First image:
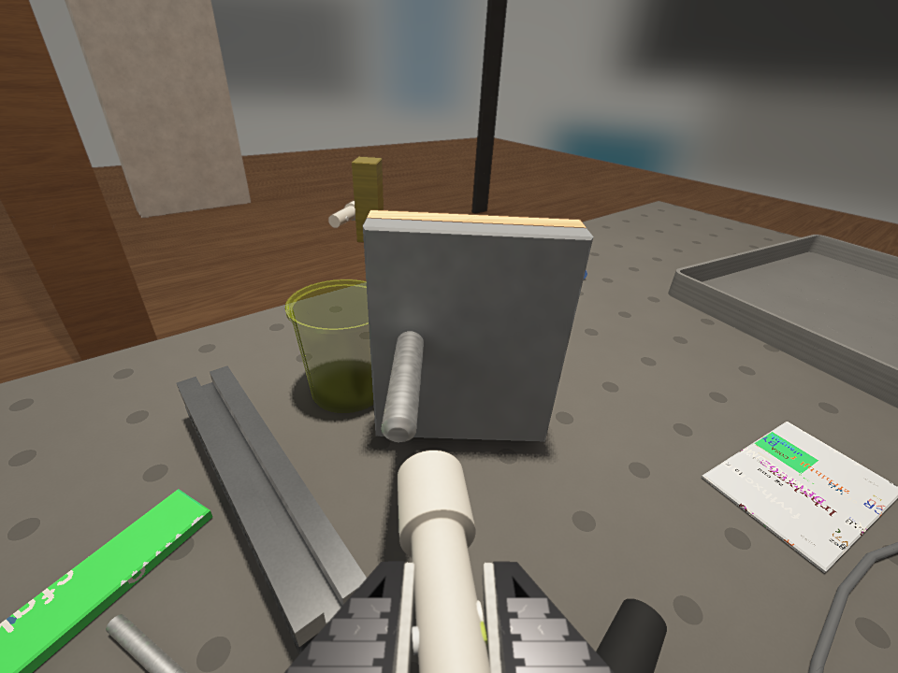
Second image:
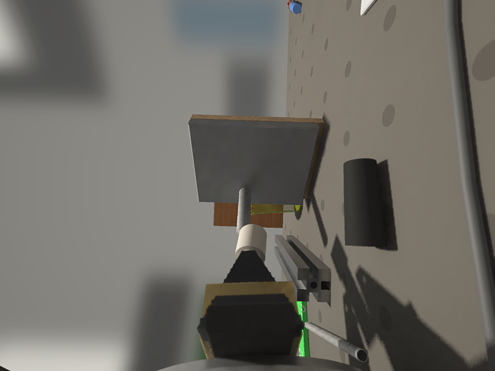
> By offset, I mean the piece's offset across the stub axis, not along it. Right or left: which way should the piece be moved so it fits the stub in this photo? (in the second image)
left
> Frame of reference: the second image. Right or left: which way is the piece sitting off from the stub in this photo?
right
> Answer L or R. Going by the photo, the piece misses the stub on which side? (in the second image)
R
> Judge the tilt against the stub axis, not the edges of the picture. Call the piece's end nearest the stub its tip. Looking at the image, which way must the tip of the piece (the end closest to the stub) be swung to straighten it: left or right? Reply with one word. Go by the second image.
left
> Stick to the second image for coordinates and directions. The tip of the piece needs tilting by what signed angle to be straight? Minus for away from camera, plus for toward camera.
+7°
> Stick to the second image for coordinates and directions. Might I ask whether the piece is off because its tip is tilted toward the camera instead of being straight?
No
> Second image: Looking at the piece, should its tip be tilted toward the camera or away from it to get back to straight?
toward
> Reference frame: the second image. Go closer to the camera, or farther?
Farther.
